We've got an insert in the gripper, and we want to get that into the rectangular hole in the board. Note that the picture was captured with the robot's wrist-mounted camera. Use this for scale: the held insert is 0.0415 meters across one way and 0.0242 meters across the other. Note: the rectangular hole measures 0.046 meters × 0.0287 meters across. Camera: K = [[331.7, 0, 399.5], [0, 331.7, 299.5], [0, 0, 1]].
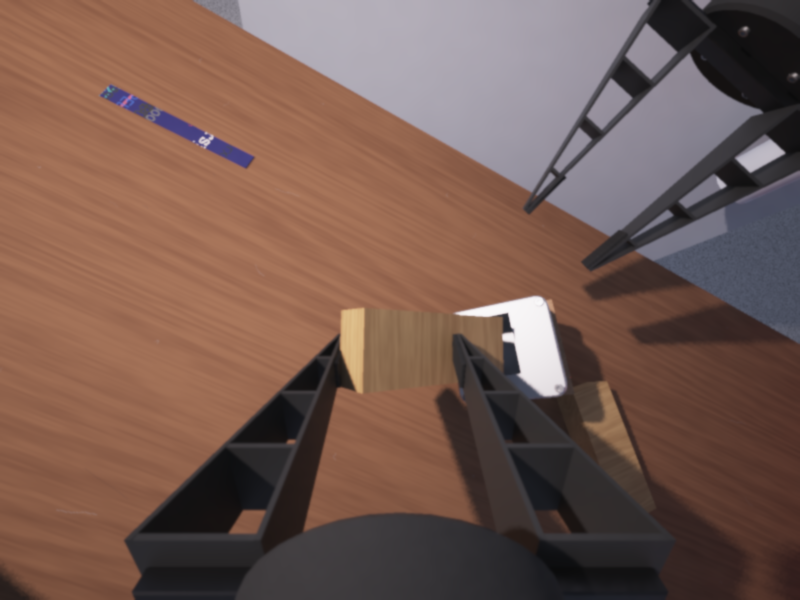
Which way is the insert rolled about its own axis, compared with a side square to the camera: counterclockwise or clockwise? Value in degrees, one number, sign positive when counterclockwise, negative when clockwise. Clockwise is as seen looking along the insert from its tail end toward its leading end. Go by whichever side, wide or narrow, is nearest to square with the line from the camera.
-3
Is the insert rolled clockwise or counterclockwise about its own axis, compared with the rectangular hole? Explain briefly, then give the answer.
Across its leading end, its midline runs from (488, 317) to (489, 375)
Matched to the rectangular hole, that would run from (483, 318) to (493, 375)
So it's rolled about 12° clockwise
So: clockwise
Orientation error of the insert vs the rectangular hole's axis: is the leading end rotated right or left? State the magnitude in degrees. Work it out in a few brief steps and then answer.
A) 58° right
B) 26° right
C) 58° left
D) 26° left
Leading end at (488, 346)
50 mm back along its center line: (438, 347)
If it were straight, that would be at (470, 342)
The difference has a component of 35.3 px left
At about 1.59 px/mm, that's 35.3 / 1.59 = 22.2 mm
Its tail end leans asin(22.2 / 50) = 26° that way, so its leading end points right
So: B
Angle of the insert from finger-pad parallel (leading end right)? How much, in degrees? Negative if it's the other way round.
53
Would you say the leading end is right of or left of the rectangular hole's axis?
left
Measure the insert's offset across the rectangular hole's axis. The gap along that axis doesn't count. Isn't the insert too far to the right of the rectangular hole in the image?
No
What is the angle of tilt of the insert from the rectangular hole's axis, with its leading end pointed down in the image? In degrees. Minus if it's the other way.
-2
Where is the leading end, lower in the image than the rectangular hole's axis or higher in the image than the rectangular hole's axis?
lower
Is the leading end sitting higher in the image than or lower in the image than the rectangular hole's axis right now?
lower
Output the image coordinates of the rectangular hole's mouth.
(495, 345)
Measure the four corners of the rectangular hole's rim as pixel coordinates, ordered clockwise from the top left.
(471, 319), (508, 311), (521, 373), (482, 378)
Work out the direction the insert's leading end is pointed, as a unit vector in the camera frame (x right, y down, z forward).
[0.80, 0.07, 0.60]
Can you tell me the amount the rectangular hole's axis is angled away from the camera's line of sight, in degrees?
11°
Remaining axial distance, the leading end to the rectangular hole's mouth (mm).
Can't tell exactly when looking along the axis: about 9 to 36 mm. A side view would help.
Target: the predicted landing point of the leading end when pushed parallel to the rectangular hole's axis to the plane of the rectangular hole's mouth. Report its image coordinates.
(492, 347)
